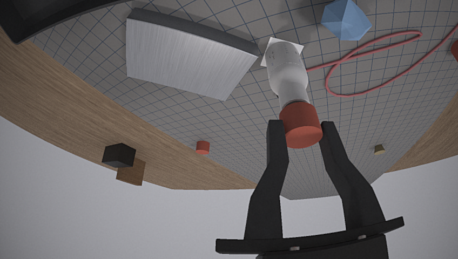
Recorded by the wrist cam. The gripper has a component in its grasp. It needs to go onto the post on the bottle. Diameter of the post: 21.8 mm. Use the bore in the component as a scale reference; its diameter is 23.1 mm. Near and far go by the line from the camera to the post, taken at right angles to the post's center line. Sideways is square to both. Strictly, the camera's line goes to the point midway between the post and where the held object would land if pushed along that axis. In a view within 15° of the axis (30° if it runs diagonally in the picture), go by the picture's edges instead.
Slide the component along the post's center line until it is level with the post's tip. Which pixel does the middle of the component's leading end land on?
(296, 108)

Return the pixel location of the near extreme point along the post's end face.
(293, 99)

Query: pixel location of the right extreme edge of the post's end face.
(310, 105)

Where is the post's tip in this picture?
(296, 109)

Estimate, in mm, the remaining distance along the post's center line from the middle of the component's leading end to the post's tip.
6 mm

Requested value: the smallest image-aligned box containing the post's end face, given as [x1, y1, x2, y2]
[281, 99, 310, 118]

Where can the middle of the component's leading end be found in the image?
(297, 114)

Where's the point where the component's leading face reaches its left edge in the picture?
(279, 118)

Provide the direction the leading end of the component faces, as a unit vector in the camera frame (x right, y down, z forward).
[0.02, -0.82, 0.57]
